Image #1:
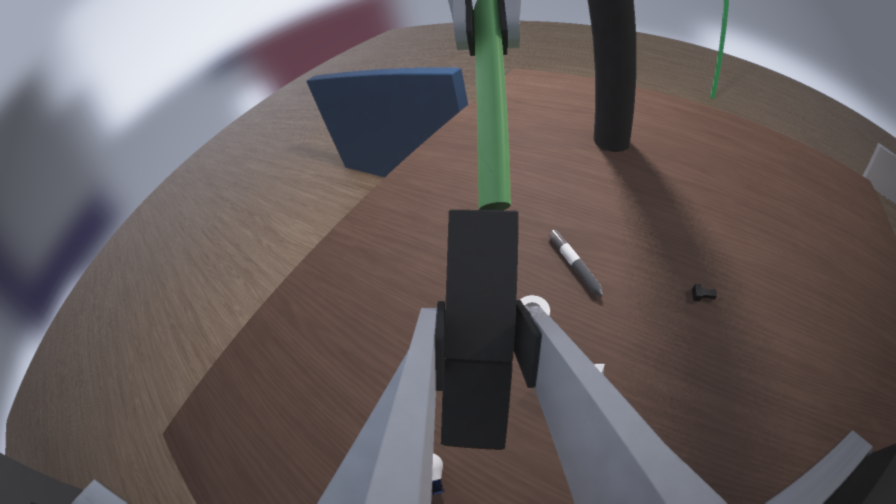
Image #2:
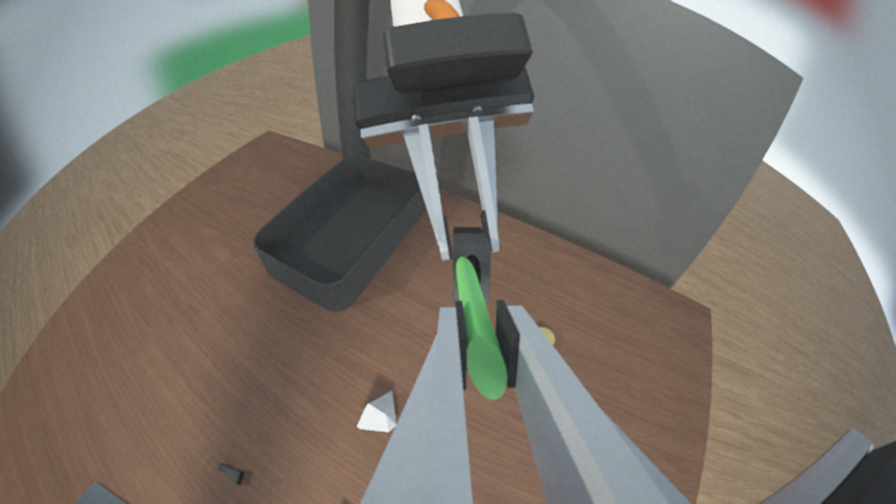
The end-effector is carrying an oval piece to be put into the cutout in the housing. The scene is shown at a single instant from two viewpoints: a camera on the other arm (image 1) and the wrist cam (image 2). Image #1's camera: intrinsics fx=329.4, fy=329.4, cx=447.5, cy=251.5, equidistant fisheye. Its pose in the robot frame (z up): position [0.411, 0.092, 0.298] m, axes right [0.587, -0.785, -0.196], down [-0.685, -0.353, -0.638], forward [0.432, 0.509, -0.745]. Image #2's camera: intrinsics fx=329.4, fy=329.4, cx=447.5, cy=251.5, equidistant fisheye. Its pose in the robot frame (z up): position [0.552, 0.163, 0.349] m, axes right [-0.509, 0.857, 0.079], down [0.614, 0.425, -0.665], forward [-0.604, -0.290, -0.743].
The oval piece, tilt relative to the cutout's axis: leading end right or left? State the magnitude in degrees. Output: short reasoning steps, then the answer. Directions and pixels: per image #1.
Leading end at (494, 208)
50 mm back along its center line: (489, 61)
If it were straight, that would be at (493, 61)
The difference has a component of 4.2 px left
At about 3.05 px/mm, that's 4.2 / 3.05 = 1.4 mm
Its tail end leans asin(1.4 / 50) = 2° that way, so its leading end points right
Answer: 2 degrees right
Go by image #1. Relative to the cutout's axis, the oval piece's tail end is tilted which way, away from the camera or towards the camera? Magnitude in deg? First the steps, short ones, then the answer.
Leading end at (494, 208)
50 mm back along its center line: (489, 61)
If it were straight, that would be at (493, 61)
The difference has a component of 0.2 px away from the camera
At about 1.71 px/mm, that's 0.2 / 1.71 = 0.1 mm
Its tail end leans asin(0.1 / 50) = 0° that way
Answer: 0 degrees
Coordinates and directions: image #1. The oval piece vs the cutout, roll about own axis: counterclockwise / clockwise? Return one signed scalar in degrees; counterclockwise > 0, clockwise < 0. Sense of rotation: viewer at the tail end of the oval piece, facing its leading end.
+17
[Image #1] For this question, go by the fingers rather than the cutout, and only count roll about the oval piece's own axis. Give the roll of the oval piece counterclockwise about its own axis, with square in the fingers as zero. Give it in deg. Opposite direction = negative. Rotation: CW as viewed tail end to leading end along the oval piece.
+17
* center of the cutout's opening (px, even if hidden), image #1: (485, 218)
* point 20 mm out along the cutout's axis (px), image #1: (486, 151)
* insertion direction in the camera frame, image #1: [-0.03, 1.00, -0.05]
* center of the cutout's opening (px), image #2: (471, 274)
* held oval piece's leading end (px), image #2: (466, 275)
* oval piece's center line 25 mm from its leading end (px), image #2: (470, 294)
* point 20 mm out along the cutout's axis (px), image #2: (474, 287)
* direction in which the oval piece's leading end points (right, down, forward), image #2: [-0.01, -0.20, 0.98]
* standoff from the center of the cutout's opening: 3.0 mm
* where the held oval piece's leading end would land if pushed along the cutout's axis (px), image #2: (466, 274)
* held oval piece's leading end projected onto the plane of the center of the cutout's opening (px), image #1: (493, 218)
